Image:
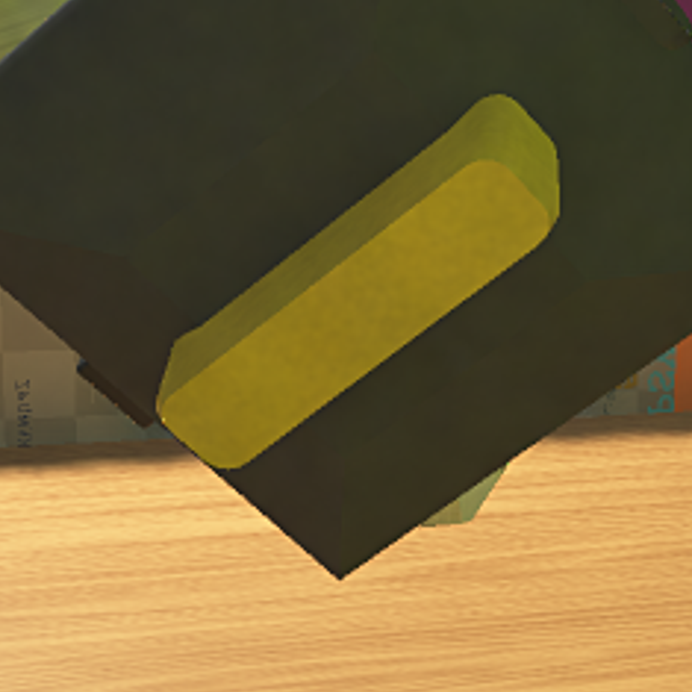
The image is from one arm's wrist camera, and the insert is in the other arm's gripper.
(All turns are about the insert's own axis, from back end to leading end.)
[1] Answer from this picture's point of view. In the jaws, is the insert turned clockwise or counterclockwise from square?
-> counterclockwise
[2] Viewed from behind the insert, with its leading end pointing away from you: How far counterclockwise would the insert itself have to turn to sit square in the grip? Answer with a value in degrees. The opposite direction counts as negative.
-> 32
